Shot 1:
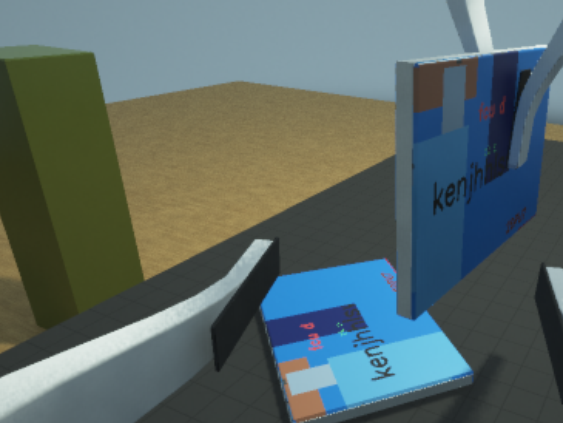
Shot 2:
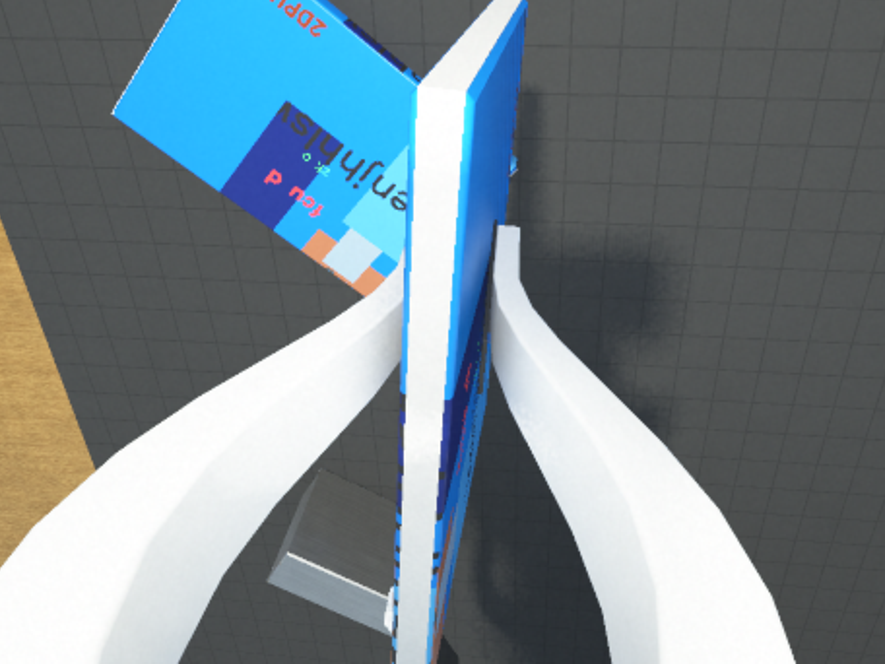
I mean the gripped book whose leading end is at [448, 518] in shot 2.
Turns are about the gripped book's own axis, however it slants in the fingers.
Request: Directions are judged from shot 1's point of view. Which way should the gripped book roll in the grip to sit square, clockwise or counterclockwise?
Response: Clockwise
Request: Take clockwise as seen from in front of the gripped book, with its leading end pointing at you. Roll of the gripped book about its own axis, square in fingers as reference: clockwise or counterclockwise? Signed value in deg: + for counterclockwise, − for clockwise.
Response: +5
